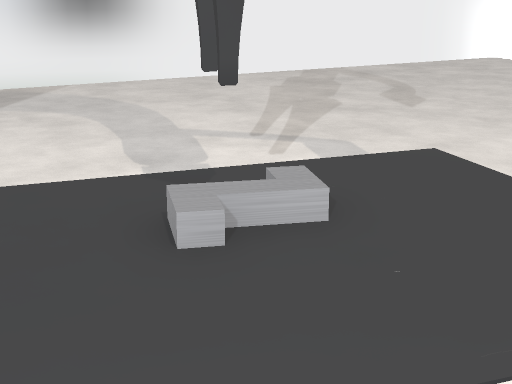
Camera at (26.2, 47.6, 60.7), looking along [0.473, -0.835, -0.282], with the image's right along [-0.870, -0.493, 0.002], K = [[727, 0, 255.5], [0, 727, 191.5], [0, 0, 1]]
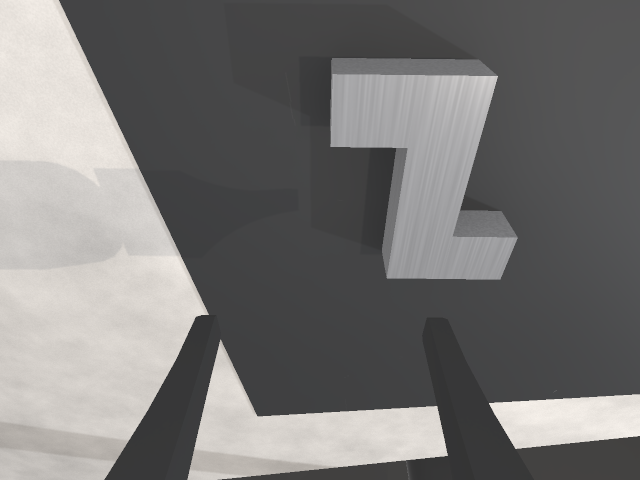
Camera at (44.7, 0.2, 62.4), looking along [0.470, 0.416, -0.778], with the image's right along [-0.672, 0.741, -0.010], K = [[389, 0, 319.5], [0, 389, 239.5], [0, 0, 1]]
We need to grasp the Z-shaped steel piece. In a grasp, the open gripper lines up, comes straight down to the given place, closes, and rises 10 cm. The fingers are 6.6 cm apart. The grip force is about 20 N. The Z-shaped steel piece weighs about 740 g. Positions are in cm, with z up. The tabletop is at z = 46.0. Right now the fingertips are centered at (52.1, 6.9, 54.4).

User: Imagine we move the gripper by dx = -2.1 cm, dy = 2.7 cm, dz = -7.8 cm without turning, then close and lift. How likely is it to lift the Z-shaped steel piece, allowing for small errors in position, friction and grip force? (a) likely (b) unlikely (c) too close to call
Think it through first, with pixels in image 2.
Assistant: Open fingertips: (325, 199) and (462, 200)
Their height above the table: 0.6 cm
Way in: clear.
The fingers overlap it by 1.6 cm from their tips.
Width at the pads: 2.8 cm
Once gripped, the pads press on it head-on.
Weight: about 740 g
Center of mass: (426, 183), 1.3 cm horizontally from the middle of where it's gripped
The pads can hold that.
Answer: a
